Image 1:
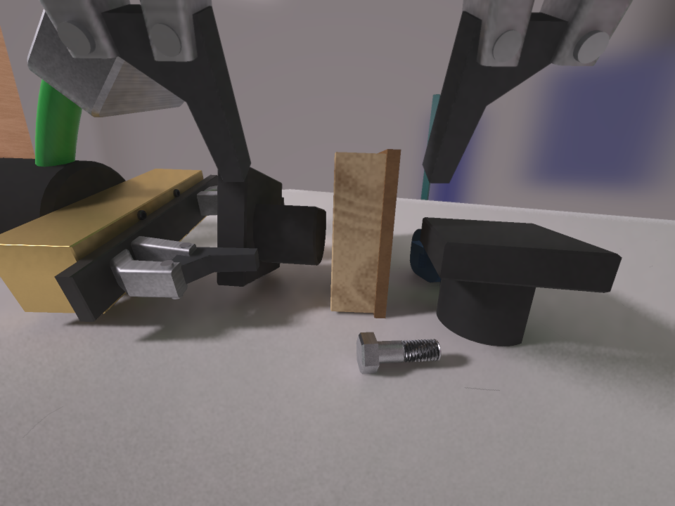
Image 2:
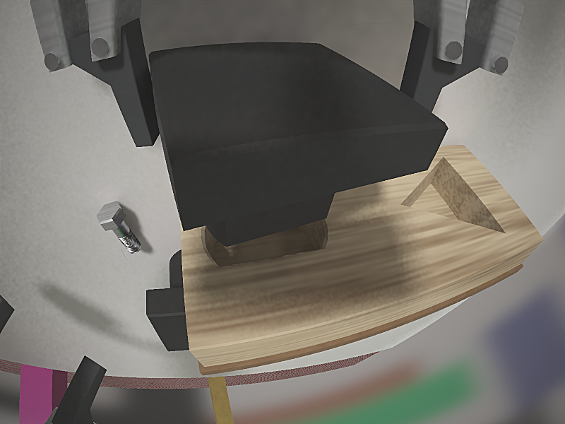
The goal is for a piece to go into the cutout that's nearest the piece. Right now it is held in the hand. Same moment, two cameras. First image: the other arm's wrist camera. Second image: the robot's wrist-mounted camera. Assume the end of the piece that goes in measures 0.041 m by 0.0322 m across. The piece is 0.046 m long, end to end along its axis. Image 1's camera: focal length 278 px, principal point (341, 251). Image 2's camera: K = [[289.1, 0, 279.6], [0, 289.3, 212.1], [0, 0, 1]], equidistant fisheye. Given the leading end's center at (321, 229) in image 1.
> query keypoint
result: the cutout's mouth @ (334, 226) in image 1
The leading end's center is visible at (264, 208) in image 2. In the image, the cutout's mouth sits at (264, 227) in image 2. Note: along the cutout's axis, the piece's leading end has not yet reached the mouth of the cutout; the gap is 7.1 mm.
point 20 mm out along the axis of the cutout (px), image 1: (298, 224)
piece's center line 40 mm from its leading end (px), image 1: (252, 225)
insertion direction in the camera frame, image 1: [1.00, 0.04, 0.00]
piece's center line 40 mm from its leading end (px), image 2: (278, 93)
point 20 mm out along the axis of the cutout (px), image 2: (264, 183)
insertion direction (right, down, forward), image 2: [-0.04, 0.67, 0.74]
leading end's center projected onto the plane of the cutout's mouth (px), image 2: (264, 222)
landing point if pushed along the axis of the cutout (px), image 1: (334, 229)

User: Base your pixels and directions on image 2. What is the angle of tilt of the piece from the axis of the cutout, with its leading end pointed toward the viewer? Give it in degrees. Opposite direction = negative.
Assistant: 1

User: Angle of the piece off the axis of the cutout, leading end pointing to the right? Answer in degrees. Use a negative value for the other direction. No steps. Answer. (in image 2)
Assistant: -4

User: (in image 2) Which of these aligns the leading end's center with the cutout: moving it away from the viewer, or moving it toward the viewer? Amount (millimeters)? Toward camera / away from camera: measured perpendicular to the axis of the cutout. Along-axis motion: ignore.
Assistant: toward, 2 mm

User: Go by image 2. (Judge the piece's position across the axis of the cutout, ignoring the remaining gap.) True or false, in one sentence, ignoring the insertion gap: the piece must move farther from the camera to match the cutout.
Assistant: False, it must not move farther from the camera.

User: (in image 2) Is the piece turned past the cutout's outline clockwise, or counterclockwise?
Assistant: counterclockwise

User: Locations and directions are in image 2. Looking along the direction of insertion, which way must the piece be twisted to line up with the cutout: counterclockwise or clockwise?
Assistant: clockwise

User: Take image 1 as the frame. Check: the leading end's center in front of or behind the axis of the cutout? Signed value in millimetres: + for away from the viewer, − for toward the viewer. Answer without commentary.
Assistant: 1

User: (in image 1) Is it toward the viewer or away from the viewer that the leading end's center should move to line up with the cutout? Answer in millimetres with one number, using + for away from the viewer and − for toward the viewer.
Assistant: -1
